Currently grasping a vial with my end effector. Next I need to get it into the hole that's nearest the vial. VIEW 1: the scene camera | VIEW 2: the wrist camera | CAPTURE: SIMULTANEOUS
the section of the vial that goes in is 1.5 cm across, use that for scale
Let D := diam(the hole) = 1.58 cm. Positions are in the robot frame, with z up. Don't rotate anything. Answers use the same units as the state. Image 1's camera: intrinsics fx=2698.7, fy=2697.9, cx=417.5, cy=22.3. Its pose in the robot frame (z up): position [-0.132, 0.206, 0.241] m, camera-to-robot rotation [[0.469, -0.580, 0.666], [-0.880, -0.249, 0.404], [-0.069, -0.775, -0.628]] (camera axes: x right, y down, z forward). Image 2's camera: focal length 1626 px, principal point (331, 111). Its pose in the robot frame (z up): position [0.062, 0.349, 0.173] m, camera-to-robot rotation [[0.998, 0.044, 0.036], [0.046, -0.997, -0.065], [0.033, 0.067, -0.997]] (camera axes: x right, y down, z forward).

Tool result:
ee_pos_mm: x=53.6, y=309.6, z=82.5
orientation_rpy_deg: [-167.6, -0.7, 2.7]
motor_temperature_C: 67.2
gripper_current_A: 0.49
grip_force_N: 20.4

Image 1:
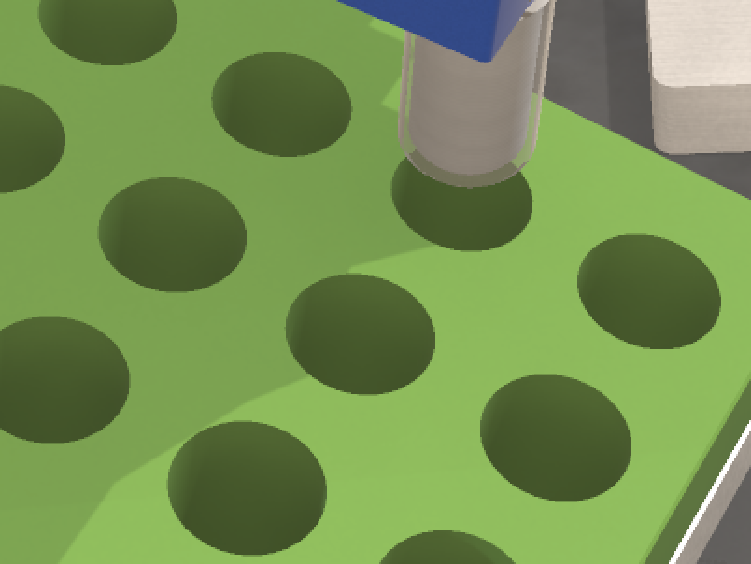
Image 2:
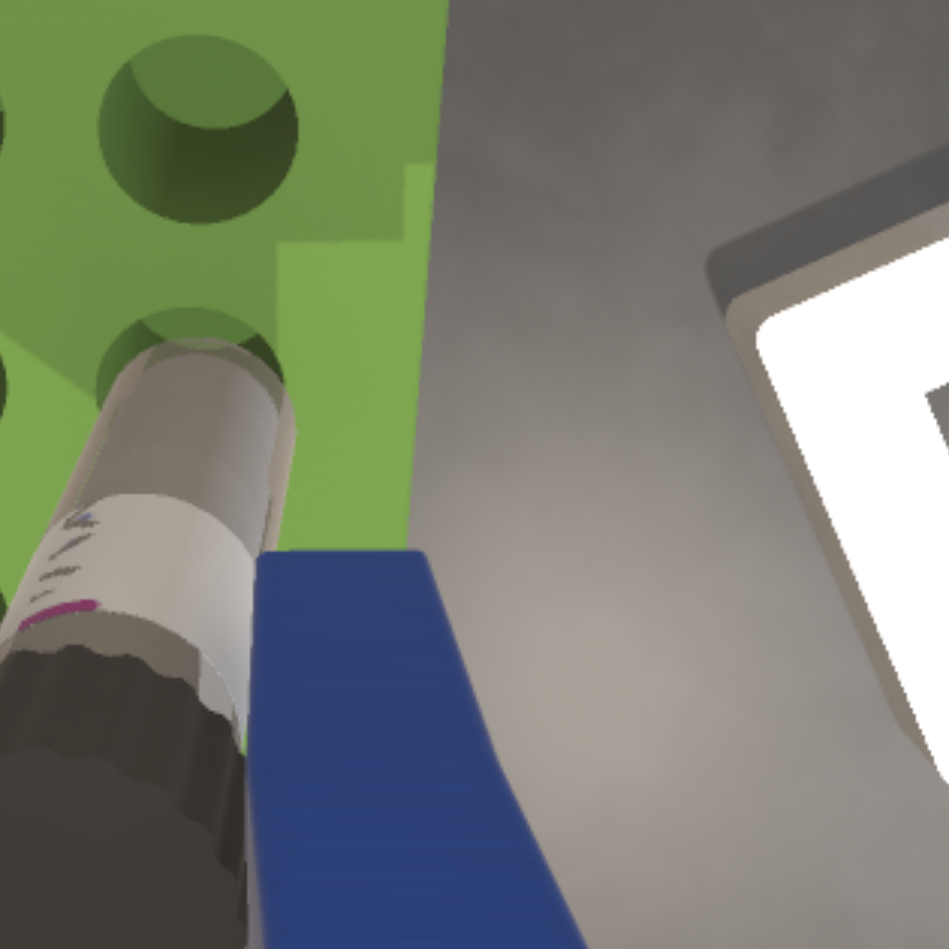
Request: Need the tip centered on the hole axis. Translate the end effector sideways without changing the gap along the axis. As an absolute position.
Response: x=52.3, y=308.2, z=82.1
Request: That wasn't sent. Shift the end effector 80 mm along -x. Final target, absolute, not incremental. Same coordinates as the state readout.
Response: x=-26.4, y=309.6, z=82.5
